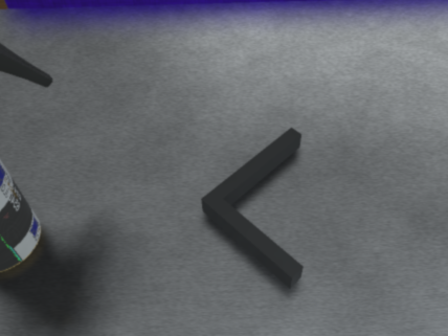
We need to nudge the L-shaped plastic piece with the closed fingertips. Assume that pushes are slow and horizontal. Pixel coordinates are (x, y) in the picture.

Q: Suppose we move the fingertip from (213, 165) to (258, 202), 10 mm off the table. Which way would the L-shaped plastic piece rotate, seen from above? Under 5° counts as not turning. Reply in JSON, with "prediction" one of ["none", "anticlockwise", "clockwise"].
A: {"prediction": "none"}
